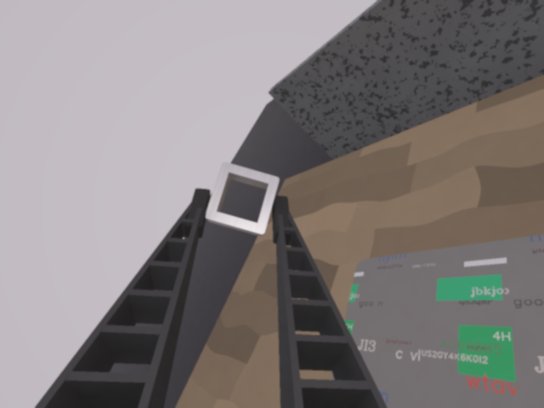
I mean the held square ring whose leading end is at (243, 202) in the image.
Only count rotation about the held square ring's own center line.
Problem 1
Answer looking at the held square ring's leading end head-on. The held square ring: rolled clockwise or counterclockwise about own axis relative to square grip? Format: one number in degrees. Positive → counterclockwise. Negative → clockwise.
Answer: 11

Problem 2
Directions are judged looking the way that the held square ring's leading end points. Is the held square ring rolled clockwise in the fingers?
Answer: yes

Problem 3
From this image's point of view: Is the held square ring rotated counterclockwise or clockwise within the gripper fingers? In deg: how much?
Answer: clockwise, 11 degrees

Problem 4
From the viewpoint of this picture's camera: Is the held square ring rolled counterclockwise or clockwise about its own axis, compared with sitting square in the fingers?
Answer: clockwise

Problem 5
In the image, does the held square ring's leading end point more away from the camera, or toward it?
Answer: away
